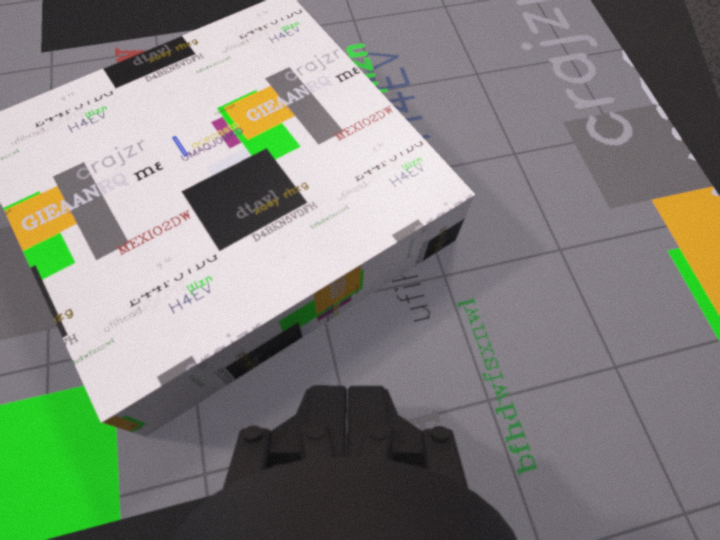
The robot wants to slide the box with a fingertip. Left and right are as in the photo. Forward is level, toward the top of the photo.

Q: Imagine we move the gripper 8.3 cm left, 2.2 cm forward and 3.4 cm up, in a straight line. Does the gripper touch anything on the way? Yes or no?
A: Yes

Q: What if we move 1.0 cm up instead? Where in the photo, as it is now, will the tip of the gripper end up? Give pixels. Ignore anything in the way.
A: (347, 412)

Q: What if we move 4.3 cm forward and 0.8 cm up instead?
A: (348, 273)

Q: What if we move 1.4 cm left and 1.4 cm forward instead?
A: (299, 370)
